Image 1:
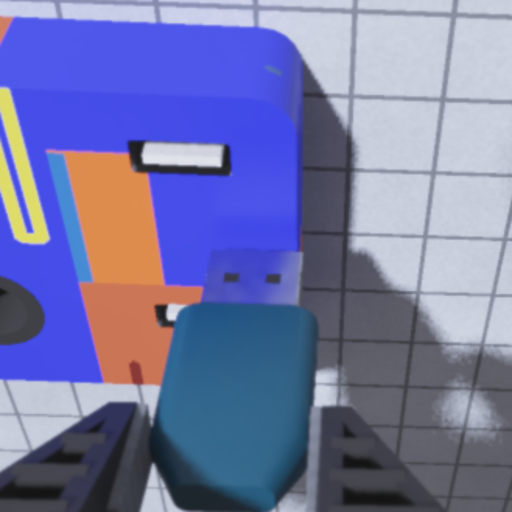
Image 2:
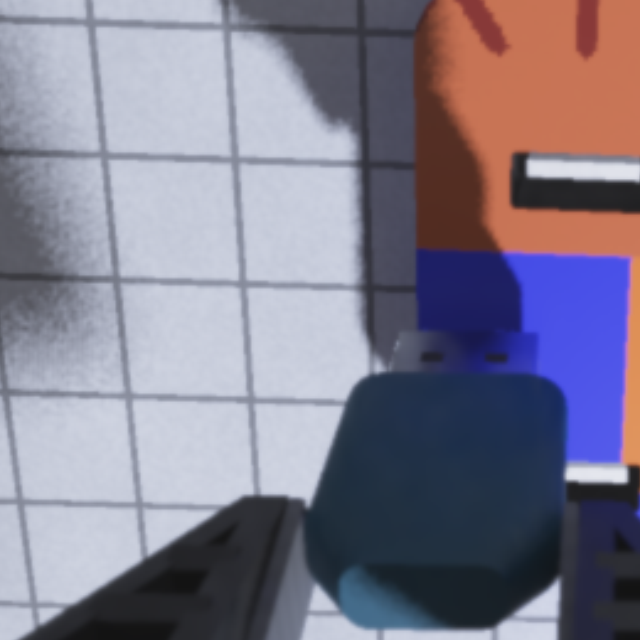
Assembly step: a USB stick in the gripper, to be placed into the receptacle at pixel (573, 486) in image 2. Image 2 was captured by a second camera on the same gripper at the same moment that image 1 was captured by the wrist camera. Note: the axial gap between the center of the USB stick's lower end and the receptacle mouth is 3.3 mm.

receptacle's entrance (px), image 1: (180, 158)
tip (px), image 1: (257, 262)
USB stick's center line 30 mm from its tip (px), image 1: (231, 440)
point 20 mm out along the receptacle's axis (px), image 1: (155, 272)
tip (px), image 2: (470, 354)
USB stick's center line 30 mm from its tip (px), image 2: (436, 534)
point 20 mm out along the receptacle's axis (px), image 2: (567, 596)
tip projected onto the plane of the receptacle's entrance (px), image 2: (473, 340)
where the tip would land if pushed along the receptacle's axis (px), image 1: (259, 245)
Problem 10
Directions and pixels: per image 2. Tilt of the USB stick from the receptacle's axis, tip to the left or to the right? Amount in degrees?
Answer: left, 1 degree
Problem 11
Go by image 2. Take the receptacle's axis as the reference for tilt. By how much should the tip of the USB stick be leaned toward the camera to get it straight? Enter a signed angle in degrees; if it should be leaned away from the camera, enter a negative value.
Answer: -3°
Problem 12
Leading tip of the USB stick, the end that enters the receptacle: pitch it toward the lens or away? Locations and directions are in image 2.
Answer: Away
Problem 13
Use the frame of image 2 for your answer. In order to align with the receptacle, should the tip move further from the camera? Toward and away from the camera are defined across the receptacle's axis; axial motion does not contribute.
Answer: yes
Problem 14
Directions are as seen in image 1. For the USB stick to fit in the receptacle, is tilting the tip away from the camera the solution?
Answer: No
